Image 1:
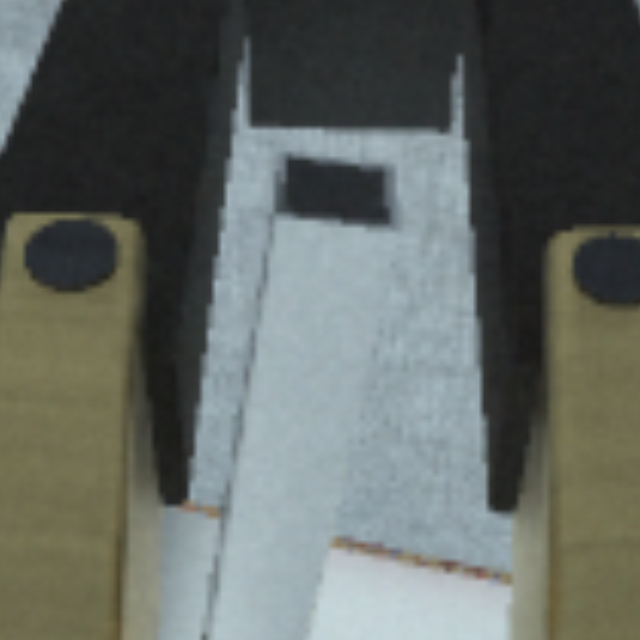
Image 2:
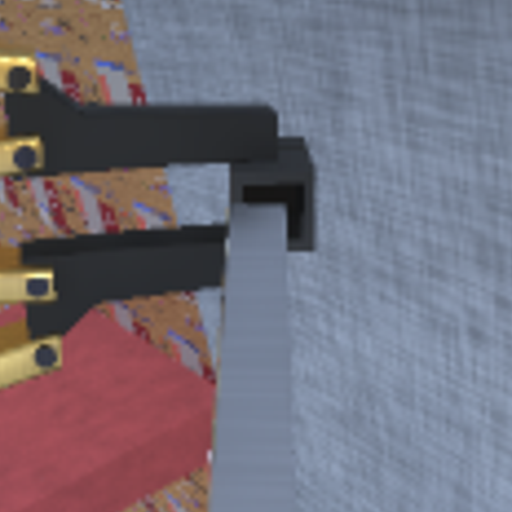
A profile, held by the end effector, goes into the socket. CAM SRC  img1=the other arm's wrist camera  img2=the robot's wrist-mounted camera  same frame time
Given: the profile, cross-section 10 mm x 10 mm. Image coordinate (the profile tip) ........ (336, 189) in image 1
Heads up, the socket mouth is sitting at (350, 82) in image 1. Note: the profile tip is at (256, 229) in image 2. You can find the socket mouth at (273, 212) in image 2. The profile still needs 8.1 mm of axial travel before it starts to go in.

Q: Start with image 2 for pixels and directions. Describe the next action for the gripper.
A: Tilt the profile's rear end 3 degrees right and 7 degrees closer to the camera, pivoting on its tip. Move the profile 3.5 mm right. Then slide it straight in.
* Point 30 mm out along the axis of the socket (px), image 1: (342, 367)
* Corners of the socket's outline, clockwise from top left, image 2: (243, 184), (303, 184), (303, 239), (244, 240)
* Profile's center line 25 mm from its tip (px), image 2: (255, 295)
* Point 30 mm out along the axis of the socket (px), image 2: (282, 264)
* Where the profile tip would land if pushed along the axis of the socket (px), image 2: (255, 216)
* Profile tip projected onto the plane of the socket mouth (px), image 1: (338, 103)
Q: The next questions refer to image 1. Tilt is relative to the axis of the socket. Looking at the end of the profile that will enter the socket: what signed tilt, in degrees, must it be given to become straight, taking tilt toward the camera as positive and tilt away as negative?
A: 2°
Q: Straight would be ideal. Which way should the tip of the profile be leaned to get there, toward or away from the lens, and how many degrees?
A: Toward the lens, 2°
